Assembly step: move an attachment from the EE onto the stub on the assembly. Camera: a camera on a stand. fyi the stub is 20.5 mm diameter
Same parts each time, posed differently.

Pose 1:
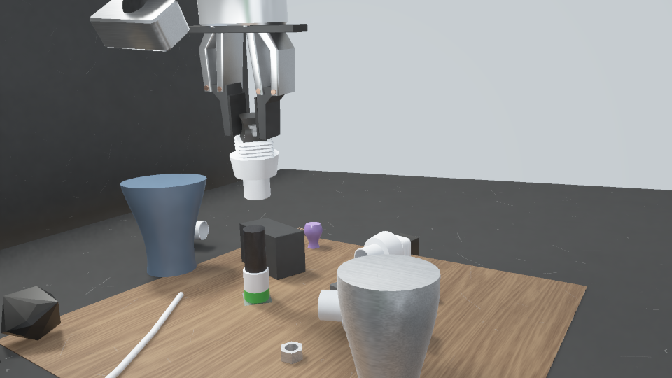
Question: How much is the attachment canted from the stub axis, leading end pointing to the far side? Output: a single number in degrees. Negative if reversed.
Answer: +3

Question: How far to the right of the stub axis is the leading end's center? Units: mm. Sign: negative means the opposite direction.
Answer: +4.8

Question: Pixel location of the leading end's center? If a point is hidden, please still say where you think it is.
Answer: (257, 195)

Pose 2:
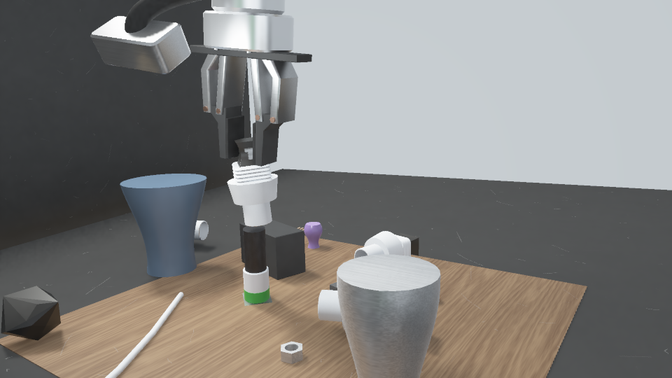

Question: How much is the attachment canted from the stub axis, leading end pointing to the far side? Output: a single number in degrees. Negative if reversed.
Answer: -4

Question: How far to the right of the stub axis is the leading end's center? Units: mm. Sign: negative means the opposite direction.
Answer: +4.6

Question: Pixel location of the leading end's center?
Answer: (258, 222)

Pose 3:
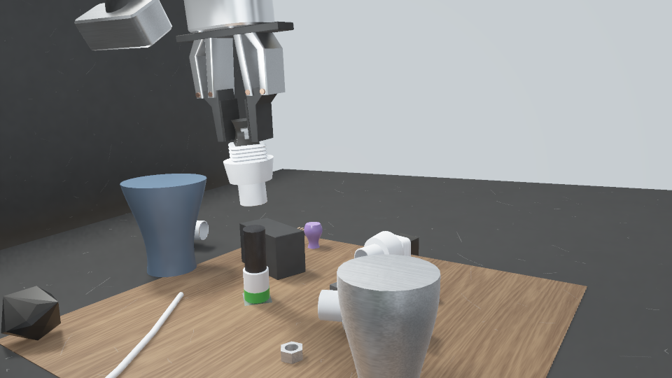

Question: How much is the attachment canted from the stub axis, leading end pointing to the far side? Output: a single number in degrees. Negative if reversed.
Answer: -3

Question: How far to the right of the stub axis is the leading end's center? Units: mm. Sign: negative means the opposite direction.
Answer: +1.0

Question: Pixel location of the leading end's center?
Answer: (253, 202)

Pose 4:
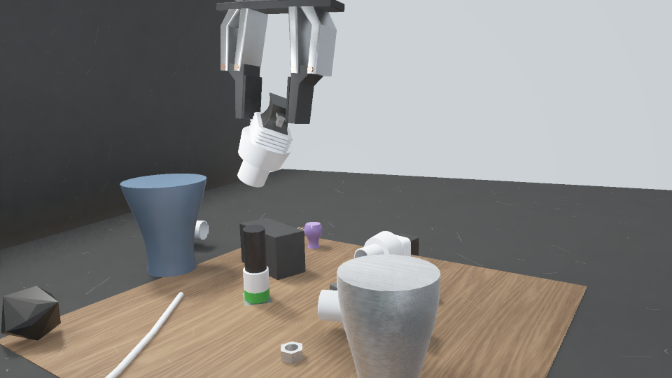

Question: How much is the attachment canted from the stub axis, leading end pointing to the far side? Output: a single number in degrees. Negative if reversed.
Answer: +13

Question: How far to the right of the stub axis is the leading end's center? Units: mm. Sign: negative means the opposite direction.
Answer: -0.7

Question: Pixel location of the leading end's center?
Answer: (250, 179)

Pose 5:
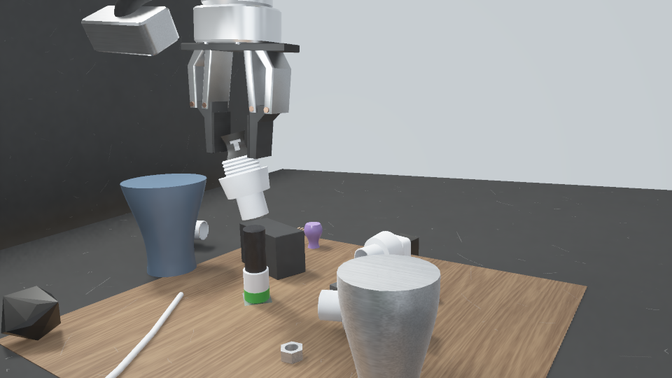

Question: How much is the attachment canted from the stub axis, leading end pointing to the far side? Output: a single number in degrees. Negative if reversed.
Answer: -12

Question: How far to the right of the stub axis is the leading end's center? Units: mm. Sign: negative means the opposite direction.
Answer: +2.0

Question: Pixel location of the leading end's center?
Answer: (255, 216)

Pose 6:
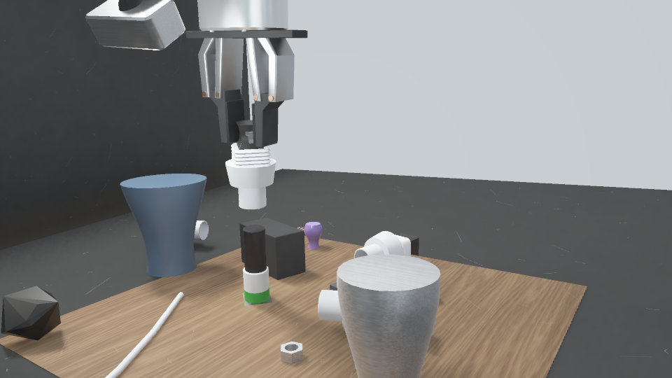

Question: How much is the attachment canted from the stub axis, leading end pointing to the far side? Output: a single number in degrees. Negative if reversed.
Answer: 0

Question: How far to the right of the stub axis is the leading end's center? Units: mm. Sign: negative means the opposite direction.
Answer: 0.0

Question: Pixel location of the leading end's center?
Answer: (252, 205)

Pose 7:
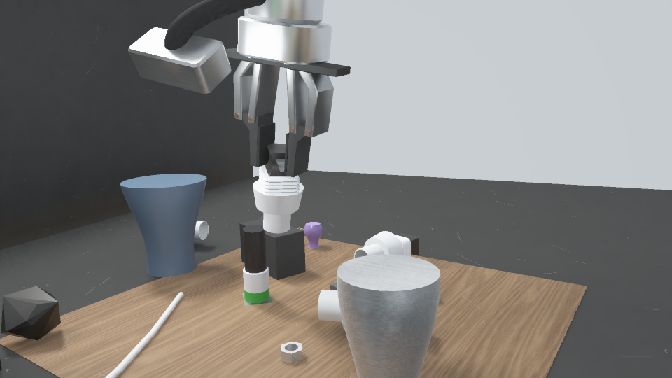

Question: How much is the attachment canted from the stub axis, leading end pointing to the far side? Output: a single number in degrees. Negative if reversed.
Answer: +6

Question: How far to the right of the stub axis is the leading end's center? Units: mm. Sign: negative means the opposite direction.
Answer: +20.8

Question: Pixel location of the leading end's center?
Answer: (276, 227)

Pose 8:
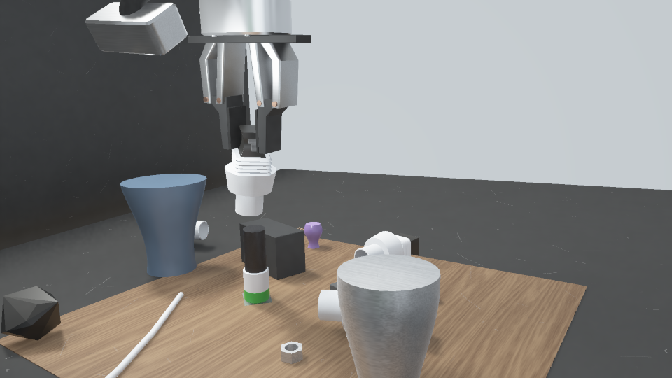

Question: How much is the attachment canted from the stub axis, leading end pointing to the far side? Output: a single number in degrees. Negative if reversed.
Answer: +4

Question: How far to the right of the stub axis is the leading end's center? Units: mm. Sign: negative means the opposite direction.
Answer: -3.6

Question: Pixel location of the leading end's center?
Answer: (249, 211)
